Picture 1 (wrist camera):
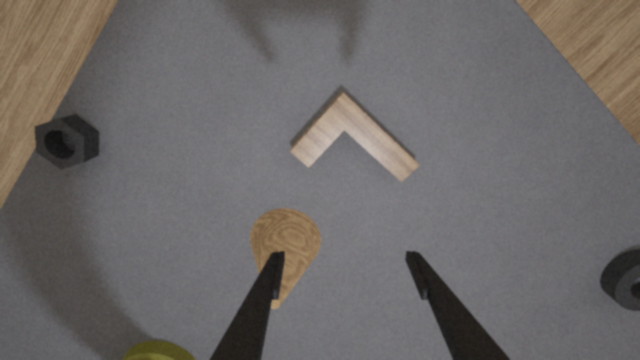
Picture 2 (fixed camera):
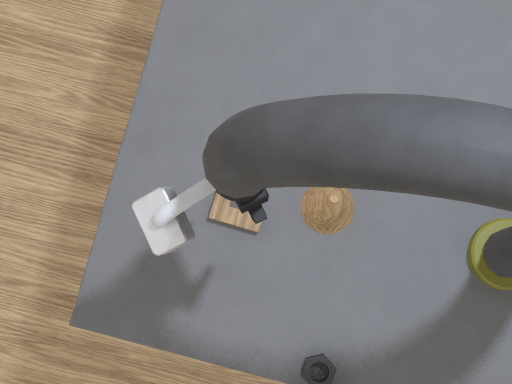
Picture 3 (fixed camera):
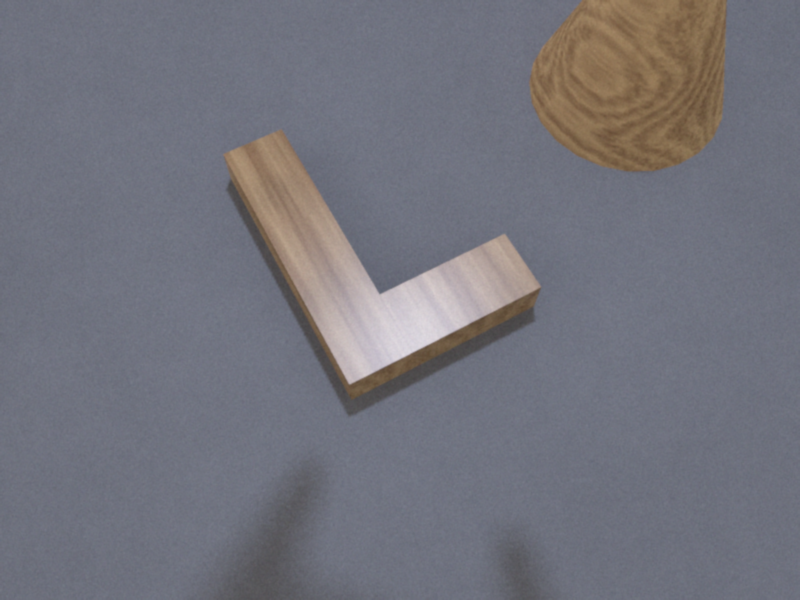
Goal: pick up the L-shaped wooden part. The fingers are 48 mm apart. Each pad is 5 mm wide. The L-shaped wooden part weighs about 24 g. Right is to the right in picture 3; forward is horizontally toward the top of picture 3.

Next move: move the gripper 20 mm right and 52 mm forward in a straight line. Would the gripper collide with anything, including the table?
No.
